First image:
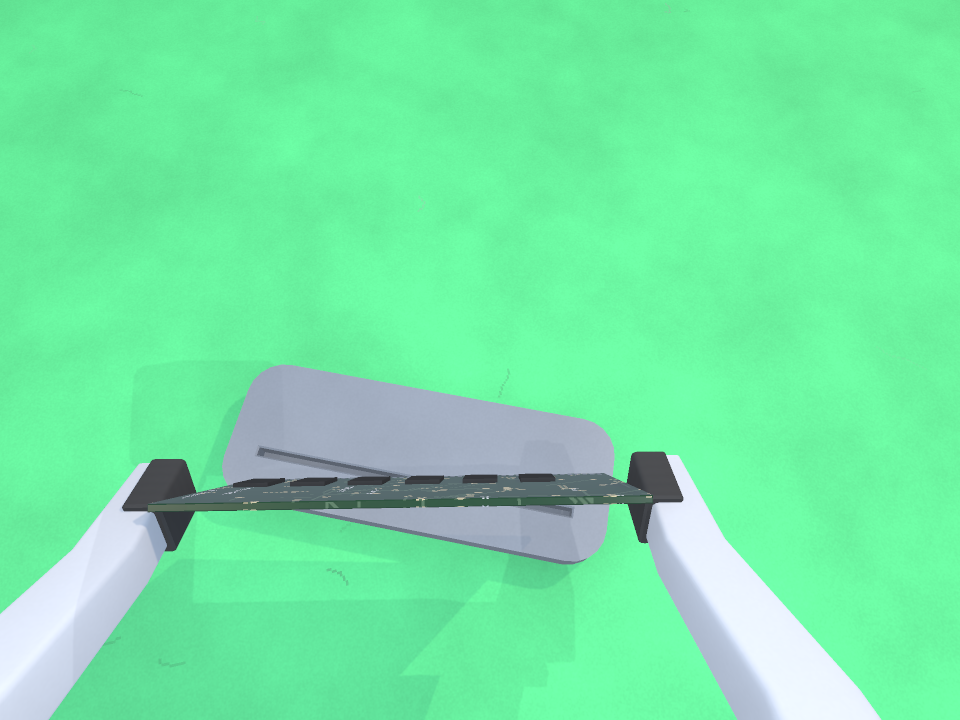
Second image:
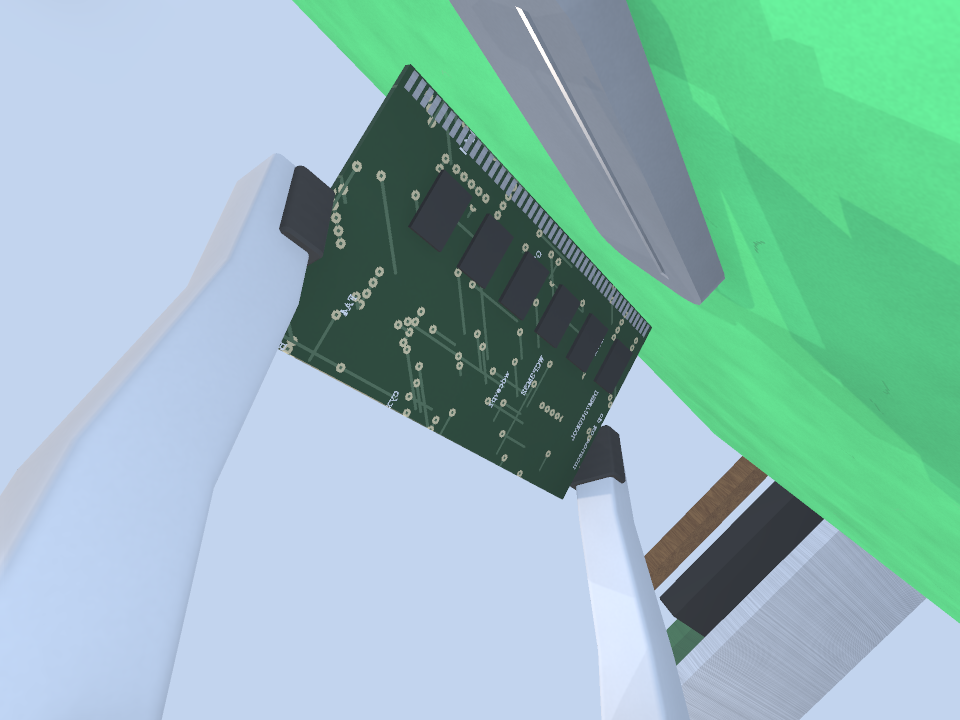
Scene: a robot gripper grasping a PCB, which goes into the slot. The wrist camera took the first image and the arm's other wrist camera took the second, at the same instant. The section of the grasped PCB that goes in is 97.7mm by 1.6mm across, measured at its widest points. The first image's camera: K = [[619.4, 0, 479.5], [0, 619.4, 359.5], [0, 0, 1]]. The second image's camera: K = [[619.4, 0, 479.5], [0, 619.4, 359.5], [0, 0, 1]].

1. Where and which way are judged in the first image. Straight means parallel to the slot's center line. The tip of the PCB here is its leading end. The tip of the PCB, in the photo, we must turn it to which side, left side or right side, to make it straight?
left

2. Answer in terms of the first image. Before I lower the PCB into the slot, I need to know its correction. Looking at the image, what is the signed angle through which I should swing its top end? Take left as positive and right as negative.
-2°

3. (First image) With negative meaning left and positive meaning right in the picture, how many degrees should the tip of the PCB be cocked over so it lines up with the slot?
-2°

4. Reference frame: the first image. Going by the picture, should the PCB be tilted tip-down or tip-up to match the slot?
tip-down

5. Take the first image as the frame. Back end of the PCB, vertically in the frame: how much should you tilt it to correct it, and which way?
18°, up

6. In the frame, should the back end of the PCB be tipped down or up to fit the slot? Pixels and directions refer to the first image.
up

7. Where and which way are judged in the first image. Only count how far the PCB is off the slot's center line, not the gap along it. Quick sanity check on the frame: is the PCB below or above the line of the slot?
Below

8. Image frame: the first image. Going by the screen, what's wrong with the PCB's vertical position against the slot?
It's low

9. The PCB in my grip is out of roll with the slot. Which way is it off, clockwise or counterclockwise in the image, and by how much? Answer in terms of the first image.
Counterclockwise, by 12°.

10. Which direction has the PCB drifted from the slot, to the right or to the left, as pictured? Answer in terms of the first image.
It has drifted to the right.

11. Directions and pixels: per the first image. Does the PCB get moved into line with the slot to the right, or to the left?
left

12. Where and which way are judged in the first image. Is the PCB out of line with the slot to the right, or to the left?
right
